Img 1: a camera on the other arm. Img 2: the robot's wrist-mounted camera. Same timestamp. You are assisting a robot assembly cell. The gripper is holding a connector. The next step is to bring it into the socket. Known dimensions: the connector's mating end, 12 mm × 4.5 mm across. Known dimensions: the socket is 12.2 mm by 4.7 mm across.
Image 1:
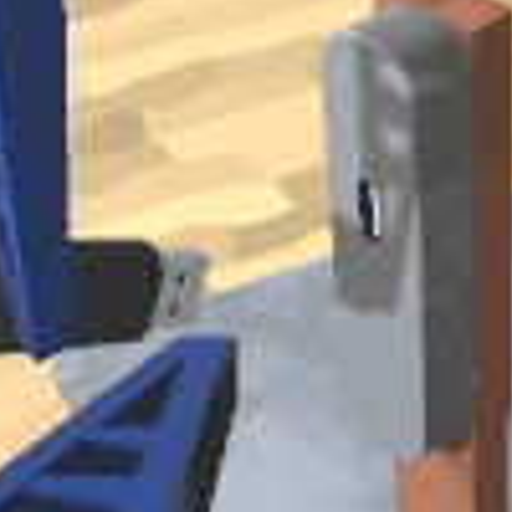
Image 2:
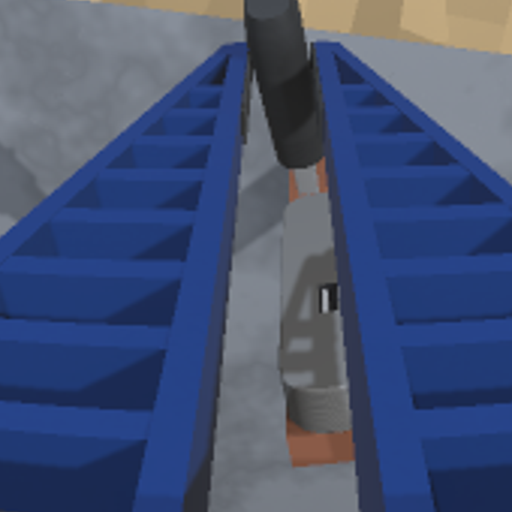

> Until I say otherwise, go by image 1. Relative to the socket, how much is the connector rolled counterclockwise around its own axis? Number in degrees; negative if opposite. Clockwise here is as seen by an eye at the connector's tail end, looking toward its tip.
1

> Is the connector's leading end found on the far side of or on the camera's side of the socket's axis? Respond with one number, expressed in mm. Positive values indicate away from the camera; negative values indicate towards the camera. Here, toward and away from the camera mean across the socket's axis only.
-3.8

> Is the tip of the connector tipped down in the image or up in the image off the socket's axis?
Down

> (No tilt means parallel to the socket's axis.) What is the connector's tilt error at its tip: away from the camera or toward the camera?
The tip is off by 19° away from the camera.

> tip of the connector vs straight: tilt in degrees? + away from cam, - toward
+19°
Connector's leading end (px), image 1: (194, 286)
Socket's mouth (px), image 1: (368, 211)
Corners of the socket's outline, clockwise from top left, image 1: (357, 177), (377, 187), (379, 246), (360, 235)
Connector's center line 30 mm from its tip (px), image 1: (46, 295)
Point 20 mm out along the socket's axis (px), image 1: (282, 263)
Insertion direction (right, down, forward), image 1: [0.74, -0.46, 0.50]
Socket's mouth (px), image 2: (328, 297)
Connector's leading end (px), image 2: (306, 172)
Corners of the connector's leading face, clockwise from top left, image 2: (294, 152), (313, 149), (319, 192), (298, 196)
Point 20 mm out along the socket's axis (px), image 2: (317, 229)
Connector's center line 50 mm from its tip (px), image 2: (269, 6)
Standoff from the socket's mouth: 38.3 mm
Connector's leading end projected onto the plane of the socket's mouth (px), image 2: (329, 310)
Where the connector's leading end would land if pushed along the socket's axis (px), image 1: (367, 185)
